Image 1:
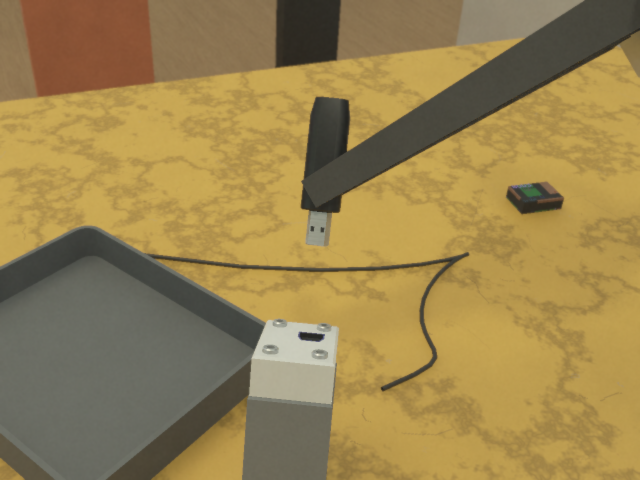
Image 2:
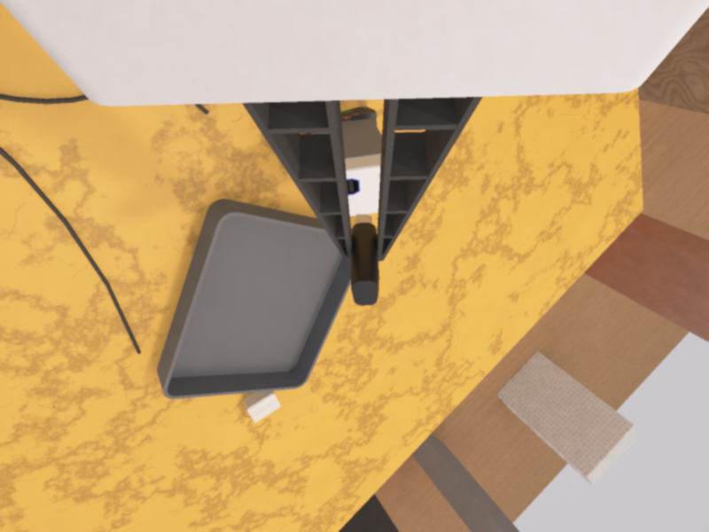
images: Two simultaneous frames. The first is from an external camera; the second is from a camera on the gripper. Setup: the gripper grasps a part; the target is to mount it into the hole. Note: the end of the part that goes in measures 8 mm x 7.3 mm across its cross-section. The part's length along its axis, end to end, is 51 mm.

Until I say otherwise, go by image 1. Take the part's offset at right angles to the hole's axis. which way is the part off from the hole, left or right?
left
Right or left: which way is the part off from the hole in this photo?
It's off to the left.
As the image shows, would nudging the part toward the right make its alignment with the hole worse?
No
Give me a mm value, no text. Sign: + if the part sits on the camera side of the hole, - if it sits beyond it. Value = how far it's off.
0.9
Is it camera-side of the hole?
Yes.
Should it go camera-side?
No.
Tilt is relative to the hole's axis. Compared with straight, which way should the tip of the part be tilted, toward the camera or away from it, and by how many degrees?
Away from the camera, 9°
